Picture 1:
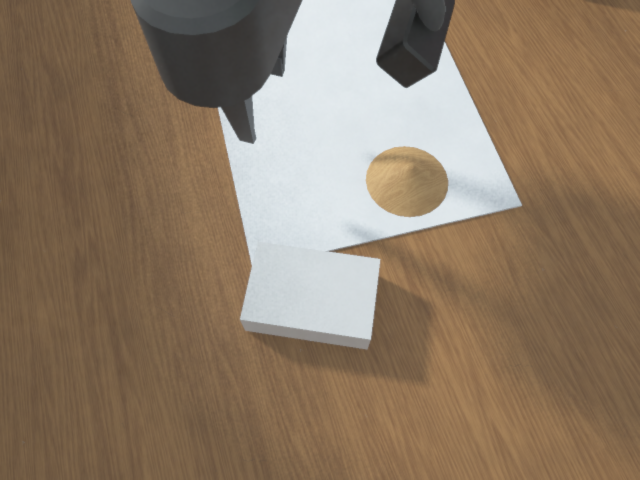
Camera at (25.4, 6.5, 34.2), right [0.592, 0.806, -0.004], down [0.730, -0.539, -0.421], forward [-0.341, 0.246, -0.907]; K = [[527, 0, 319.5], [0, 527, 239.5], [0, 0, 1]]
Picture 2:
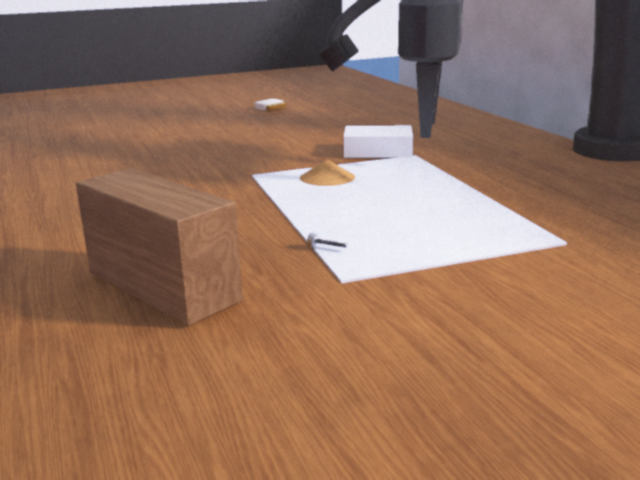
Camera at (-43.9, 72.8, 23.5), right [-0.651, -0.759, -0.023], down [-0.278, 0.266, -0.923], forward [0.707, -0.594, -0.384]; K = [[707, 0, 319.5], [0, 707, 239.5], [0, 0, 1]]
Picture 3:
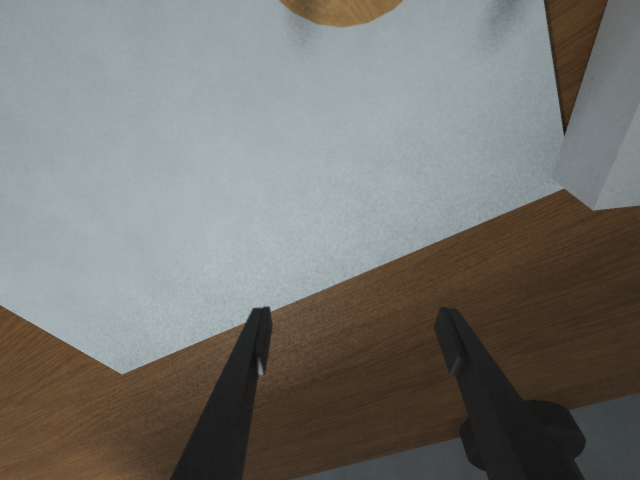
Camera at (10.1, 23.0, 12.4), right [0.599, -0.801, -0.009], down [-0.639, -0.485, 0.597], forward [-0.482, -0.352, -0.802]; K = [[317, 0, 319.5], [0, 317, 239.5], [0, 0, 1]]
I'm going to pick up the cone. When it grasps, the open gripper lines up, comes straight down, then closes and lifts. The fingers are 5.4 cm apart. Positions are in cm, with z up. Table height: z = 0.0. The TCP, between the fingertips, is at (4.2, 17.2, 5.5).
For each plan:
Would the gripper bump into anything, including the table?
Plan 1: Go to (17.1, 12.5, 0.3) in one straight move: Yes.
